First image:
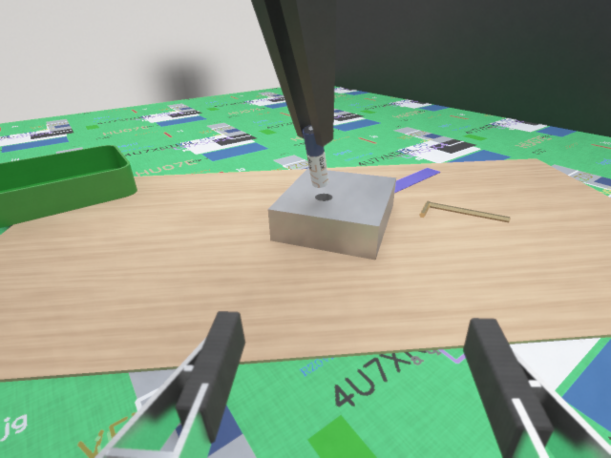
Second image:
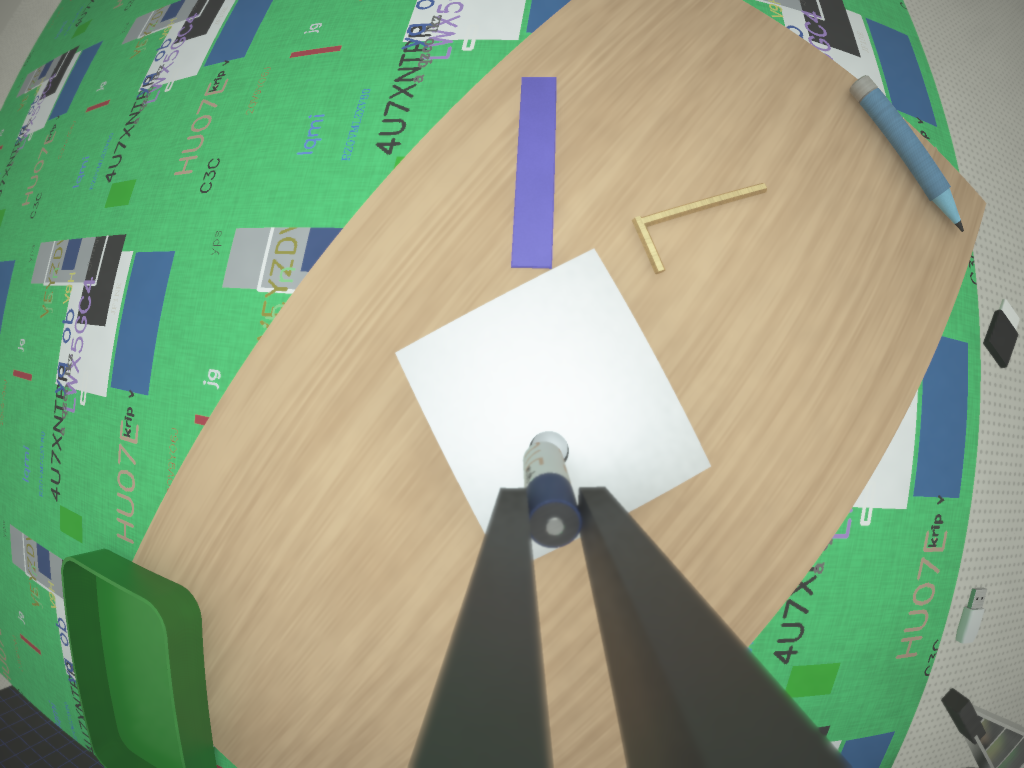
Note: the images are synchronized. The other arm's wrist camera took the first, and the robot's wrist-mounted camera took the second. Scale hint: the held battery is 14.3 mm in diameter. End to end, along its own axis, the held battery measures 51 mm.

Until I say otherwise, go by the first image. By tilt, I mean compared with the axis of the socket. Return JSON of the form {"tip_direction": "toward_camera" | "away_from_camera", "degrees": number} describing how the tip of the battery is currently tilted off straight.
{"tip_direction": "away_from_camera", "degrees": 14.6}
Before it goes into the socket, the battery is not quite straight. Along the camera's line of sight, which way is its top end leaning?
Toward the camera
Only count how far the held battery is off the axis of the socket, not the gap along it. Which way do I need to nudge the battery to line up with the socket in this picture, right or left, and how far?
Right, 3.1 mm
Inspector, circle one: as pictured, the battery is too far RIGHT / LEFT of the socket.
Left
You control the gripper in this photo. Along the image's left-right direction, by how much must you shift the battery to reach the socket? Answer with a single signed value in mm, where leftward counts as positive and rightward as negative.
-3.1 mm
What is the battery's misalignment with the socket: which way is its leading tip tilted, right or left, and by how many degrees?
Right, 7.3 degrees
